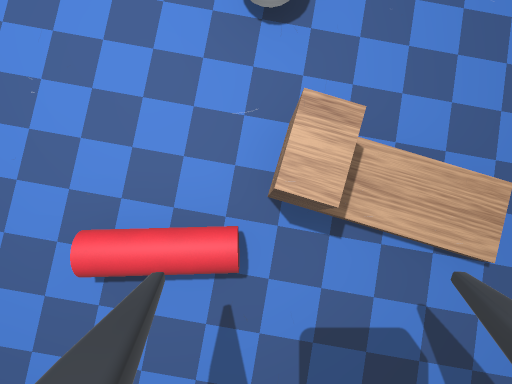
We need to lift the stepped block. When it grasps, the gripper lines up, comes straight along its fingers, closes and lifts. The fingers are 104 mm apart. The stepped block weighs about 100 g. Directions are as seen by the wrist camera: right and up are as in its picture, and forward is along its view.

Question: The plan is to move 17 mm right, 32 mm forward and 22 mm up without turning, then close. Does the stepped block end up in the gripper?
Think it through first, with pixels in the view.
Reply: Open fingertips: (222, 209) and (447, 210)
Their height above the table: 65 mm
Way in: clear.
Between the pads: nothing. They close 6 mm short of it.
Answer: No.
